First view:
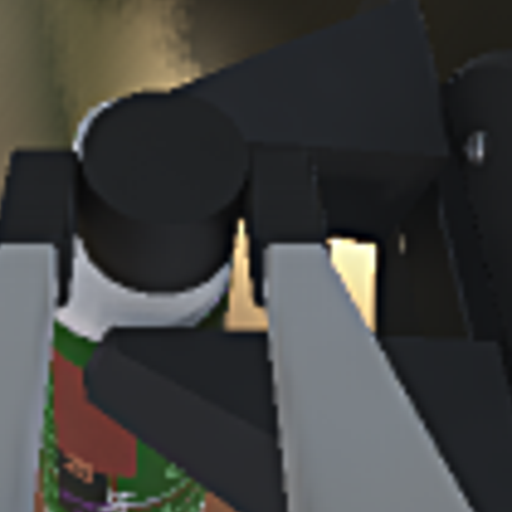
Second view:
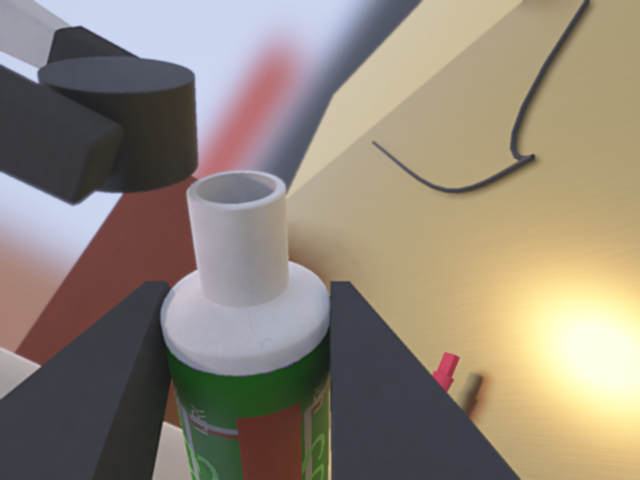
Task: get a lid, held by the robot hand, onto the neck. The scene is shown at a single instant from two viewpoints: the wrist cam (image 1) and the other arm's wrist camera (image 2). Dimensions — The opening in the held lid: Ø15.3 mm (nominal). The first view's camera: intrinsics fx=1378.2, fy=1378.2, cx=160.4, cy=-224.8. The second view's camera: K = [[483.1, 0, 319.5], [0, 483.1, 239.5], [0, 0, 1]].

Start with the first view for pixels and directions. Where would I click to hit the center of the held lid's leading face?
(157, 225)

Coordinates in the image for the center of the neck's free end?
(132, 143)

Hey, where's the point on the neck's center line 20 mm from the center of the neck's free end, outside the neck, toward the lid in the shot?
(134, 44)

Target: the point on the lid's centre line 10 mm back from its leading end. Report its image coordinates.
(163, 170)

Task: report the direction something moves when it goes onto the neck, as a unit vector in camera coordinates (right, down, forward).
[-0.03, 0.76, 0.65]

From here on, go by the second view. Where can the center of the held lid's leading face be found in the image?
(130, 165)

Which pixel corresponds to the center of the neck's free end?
(236, 187)

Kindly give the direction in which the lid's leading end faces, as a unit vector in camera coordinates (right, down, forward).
[-0.09, 0.85, 0.52]

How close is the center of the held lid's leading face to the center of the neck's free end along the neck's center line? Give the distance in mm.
4.4 mm

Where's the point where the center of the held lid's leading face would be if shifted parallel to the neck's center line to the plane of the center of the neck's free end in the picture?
(136, 193)

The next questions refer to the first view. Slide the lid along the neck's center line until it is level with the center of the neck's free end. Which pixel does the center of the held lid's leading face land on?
(156, 245)

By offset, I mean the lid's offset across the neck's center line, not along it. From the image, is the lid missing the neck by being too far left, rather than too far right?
No

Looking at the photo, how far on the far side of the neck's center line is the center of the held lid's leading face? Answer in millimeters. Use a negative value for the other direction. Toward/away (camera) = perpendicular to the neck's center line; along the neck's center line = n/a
-14.2

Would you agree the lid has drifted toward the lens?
Yes

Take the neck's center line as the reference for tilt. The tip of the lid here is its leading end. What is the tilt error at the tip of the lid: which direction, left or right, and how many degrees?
Left, 2°

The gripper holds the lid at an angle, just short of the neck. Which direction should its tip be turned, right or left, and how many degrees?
Right, 2 degrees

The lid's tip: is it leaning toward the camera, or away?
toward

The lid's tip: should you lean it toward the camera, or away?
away

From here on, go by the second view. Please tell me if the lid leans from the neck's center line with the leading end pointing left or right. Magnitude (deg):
4° left

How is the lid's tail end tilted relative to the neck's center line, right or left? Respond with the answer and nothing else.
right
